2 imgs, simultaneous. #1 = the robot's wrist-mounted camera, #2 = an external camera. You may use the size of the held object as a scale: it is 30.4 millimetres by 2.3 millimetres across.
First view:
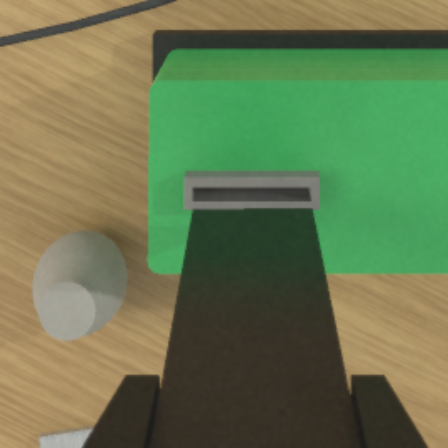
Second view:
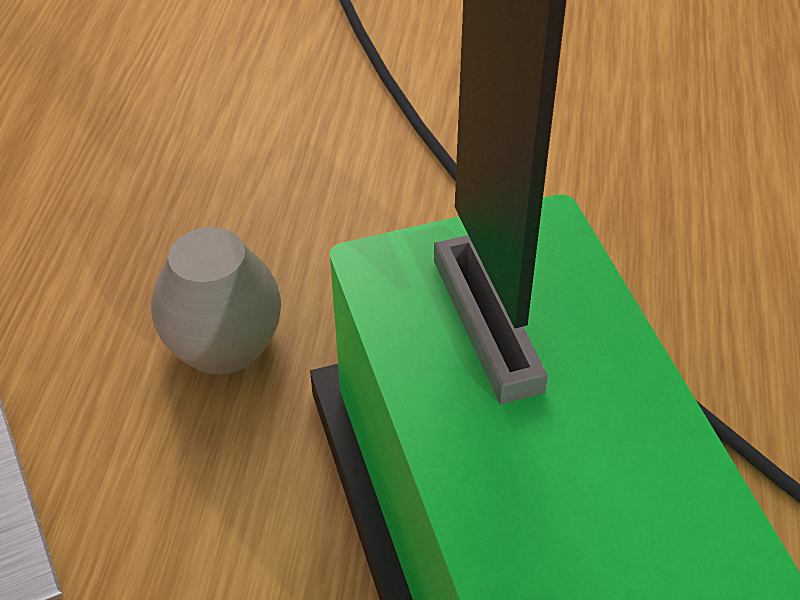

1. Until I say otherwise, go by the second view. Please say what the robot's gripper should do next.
It's lined up and straight, so push it straight in.
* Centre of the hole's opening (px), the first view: (251, 194)
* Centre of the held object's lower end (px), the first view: (252, 212)
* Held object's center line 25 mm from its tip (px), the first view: (253, 260)
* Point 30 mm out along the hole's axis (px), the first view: (251, 246)
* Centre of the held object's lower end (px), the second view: (489, 264)
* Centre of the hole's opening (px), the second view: (488, 304)
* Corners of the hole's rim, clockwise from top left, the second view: (449, 246), (468, 242), (530, 367), (509, 372)
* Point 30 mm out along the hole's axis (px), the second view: (497, 180)
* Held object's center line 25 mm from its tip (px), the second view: (497, 155)
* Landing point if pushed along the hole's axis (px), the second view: (486, 305)
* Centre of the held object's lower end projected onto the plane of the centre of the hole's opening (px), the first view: (252, 196)
